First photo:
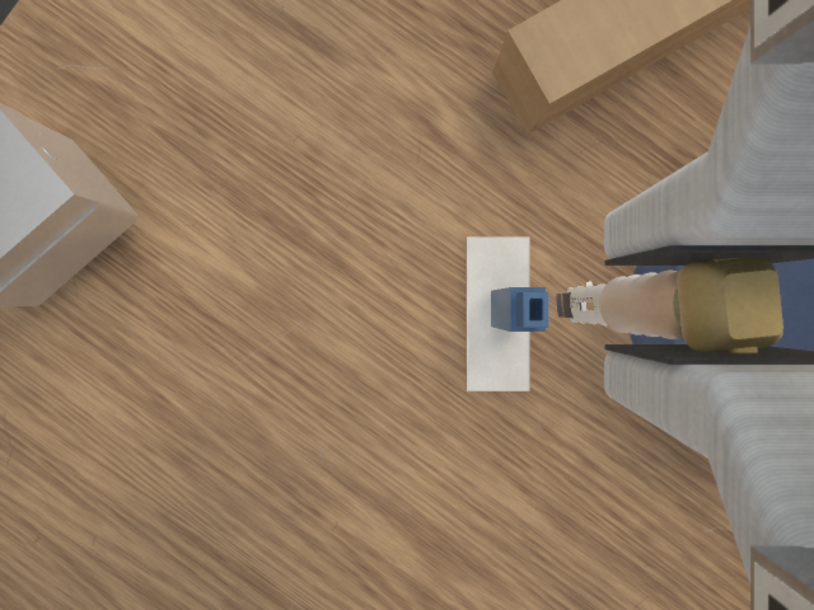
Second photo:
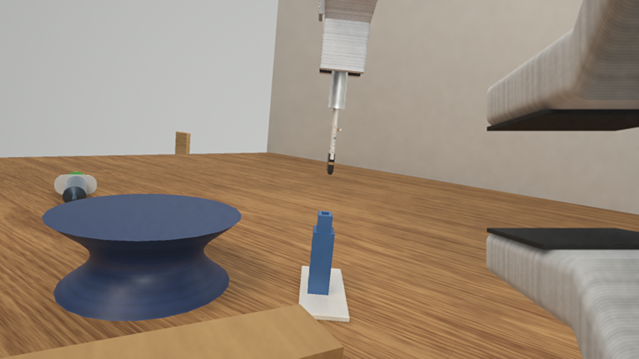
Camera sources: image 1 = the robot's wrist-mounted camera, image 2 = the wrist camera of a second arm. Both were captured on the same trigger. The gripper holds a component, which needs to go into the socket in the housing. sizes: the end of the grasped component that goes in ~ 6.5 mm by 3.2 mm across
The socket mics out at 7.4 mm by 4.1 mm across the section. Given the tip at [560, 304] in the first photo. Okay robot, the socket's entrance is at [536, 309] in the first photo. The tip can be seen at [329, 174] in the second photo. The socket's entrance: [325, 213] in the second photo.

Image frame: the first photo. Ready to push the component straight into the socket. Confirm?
Not yet. Turn the component 6° clockwise, as seen from its back end. Shift the component 1.6 mm down in the image. Then slide it straight in.
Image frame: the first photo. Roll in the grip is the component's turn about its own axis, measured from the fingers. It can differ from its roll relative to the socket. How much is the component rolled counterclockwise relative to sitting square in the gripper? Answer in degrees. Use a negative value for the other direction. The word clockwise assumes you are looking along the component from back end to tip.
6
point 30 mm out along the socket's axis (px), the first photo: [568, 311]
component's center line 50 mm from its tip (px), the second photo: [338, 85]
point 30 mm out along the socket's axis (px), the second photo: [330, 162]
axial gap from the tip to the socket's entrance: 23.6 mm
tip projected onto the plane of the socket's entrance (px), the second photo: [325, 213]
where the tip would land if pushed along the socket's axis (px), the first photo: [536, 304]
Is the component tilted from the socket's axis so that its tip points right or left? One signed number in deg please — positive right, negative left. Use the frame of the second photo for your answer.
0
